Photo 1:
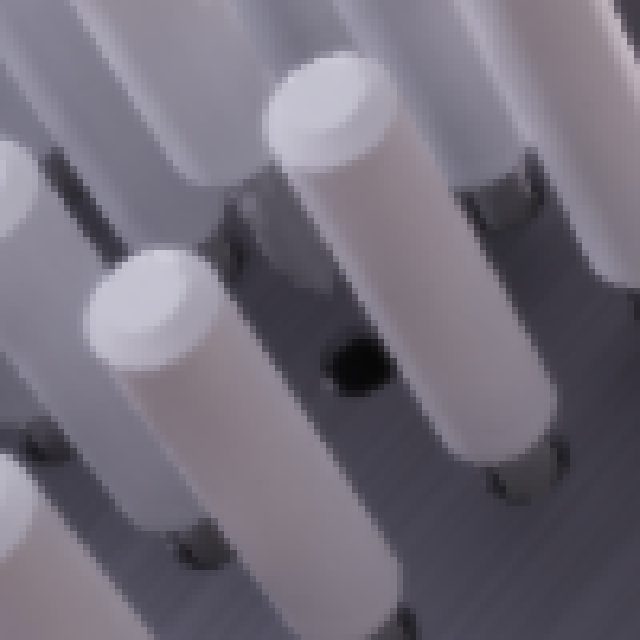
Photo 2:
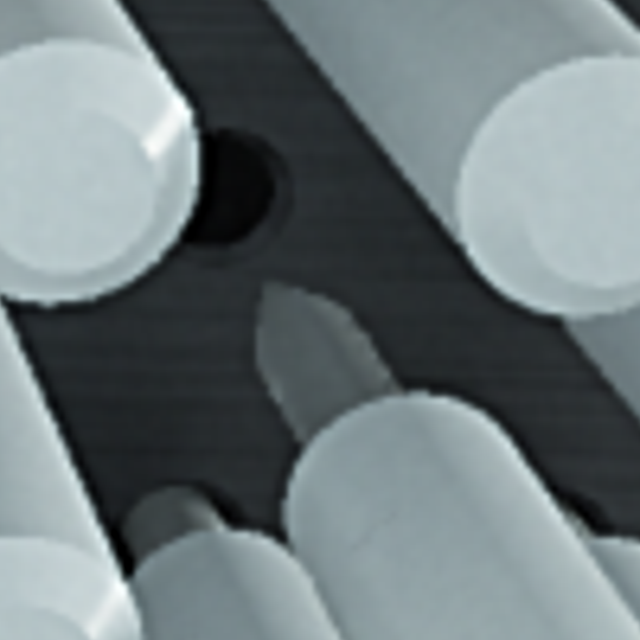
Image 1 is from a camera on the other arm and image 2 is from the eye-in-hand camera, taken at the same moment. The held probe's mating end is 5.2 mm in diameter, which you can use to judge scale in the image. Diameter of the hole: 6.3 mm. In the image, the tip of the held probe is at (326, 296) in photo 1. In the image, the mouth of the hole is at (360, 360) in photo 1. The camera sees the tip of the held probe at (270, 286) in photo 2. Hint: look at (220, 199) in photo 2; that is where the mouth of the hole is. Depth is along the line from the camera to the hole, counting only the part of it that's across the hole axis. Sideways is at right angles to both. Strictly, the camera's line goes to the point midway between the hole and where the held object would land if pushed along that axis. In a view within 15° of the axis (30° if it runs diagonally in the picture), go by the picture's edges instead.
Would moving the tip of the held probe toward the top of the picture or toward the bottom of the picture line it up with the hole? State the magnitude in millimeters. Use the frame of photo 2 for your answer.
0.6 mm up
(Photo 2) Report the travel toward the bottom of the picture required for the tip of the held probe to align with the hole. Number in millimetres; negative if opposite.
-0.6
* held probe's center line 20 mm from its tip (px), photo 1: (250, 168)
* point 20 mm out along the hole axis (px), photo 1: (287, 238)
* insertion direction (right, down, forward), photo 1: [0.27, 0.56, 0.79]
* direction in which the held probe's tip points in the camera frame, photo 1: [0.26, 0.55, 0.79]
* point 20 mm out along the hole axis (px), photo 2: (313, 344)
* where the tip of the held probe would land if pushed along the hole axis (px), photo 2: (221, 209)
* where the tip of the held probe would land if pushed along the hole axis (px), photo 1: (365, 361)
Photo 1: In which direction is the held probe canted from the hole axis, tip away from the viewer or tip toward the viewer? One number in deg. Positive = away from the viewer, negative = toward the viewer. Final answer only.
0
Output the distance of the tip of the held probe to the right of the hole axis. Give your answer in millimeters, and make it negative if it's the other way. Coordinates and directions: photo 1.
0.3
